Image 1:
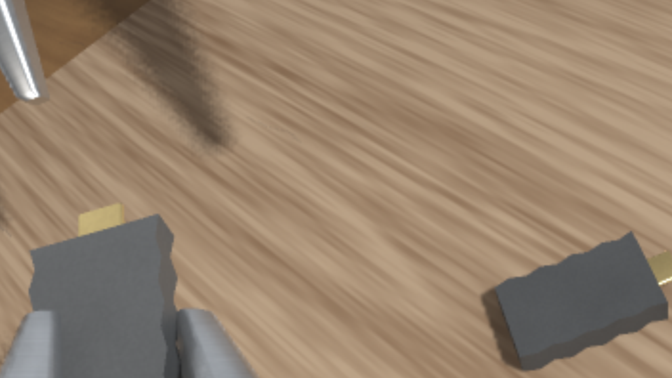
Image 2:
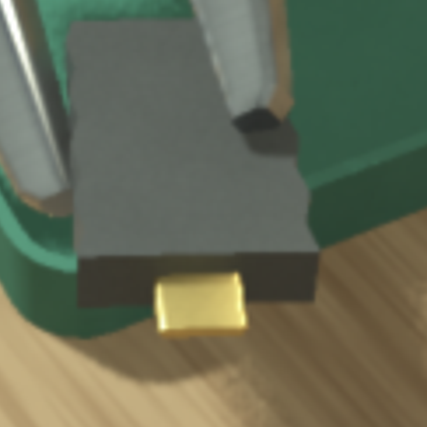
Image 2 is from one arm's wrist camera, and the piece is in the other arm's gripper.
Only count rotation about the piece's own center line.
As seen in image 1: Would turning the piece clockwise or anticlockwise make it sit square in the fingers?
Clockwise
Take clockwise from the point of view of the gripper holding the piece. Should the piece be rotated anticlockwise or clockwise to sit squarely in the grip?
Clockwise
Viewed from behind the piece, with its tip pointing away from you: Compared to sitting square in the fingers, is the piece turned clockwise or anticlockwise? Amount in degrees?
Anticlockwise, 28 degrees
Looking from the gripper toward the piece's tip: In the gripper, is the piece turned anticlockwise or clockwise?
Anticlockwise
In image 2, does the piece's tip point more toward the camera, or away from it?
Toward
